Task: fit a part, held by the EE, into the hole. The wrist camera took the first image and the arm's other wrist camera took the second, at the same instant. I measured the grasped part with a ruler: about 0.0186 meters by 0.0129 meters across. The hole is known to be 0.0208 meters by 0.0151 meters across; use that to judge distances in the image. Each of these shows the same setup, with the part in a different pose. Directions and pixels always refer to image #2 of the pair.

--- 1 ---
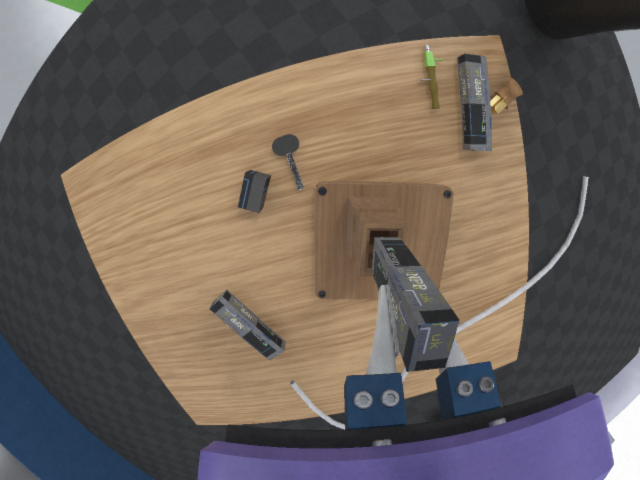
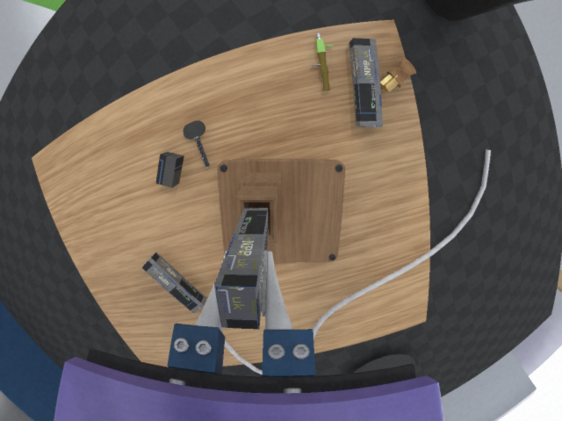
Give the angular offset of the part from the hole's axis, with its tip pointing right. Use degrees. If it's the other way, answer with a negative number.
0
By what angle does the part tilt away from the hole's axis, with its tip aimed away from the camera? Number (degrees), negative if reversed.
0
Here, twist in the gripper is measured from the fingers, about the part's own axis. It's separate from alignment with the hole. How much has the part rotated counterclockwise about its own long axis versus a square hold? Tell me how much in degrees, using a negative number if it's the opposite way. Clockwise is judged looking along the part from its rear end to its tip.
0
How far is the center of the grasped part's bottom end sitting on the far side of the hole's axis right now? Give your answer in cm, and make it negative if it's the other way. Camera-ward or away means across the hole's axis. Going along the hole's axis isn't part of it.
0.00
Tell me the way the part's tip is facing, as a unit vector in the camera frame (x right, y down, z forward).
[0.00, -0.34, 0.94]

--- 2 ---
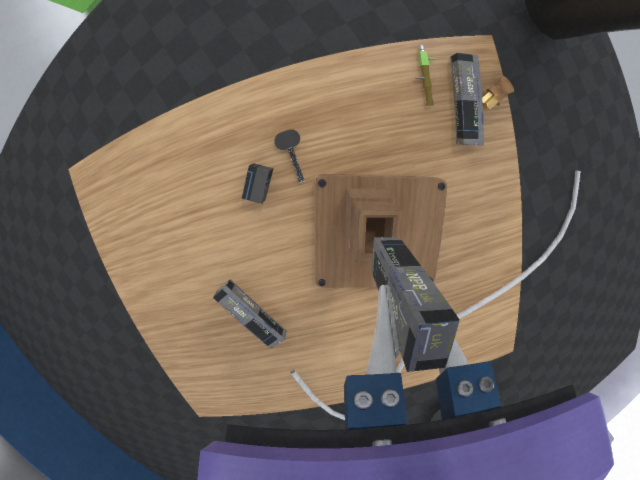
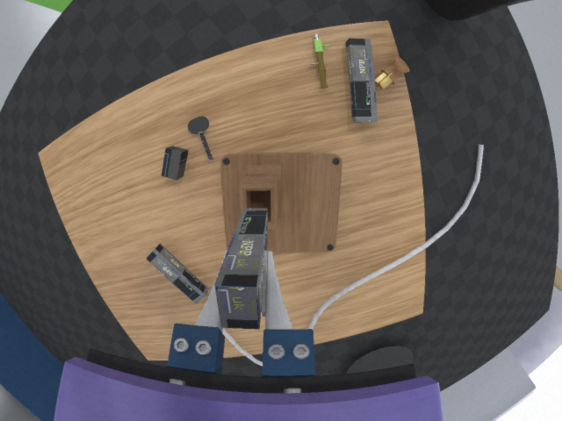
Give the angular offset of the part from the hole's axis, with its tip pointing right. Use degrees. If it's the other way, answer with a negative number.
0
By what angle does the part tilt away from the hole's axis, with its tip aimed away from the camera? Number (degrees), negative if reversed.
0
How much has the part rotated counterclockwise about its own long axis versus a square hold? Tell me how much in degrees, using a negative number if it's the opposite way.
0
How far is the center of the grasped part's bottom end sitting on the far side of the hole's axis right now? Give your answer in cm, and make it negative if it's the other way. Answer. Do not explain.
+0.35
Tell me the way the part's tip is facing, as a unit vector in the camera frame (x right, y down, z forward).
[0.00, -0.34, 0.94]

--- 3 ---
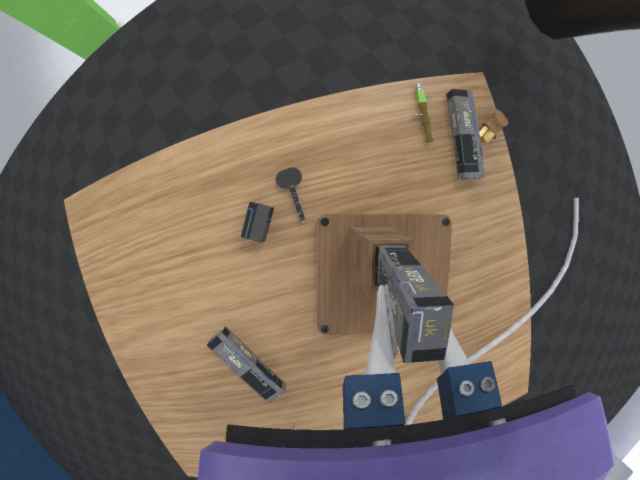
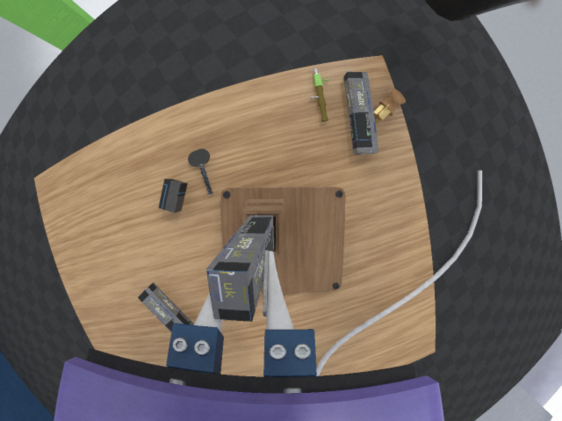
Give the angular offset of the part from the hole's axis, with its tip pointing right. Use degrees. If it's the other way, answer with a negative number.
+6
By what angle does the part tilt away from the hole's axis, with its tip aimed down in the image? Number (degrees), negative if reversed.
-6
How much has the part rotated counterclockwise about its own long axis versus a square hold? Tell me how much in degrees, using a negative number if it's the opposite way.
+2
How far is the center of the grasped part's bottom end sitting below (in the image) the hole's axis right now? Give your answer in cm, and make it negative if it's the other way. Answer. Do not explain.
-0.26
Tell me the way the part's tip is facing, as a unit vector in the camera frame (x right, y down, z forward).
[0.08, -0.21, 0.97]
